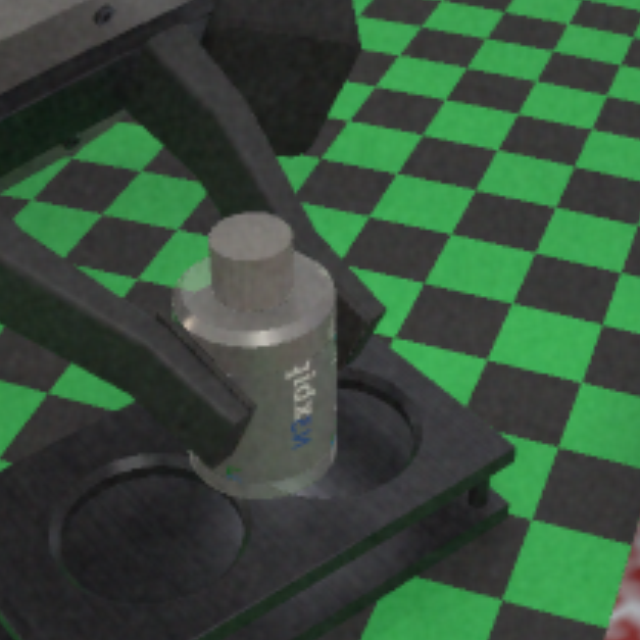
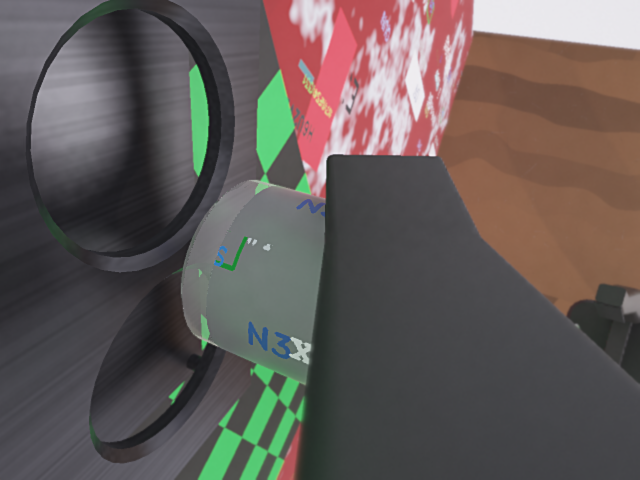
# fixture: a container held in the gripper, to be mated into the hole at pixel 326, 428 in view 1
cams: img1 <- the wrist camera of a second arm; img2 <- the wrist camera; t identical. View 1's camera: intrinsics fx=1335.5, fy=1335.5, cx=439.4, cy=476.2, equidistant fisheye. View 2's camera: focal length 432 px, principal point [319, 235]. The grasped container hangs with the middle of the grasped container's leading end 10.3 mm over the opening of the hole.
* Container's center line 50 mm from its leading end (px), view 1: [251, 266]
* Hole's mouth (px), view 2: [158, 145]
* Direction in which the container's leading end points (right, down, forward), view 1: [-0.05, 0.70, 0.71]
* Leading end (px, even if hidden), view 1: [263, 452]
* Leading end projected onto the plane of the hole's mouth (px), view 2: [187, 243]
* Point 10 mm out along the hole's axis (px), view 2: [206, 158]

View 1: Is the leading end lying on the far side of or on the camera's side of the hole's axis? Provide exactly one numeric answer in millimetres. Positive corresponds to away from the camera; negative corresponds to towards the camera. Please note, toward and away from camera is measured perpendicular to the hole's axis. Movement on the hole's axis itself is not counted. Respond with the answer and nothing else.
-17.3

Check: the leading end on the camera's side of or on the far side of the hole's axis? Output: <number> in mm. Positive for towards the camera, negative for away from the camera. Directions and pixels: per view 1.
17.3
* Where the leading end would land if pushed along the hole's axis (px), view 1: [265, 485]
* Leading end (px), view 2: [229, 257]

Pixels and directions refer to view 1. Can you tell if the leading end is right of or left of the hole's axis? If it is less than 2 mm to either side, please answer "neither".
Left

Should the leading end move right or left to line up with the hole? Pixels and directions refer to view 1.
Right
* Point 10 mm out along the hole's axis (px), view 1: [325, 396]
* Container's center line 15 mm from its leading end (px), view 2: [297, 281]

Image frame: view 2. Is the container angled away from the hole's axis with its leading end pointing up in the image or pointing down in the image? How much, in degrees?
0°
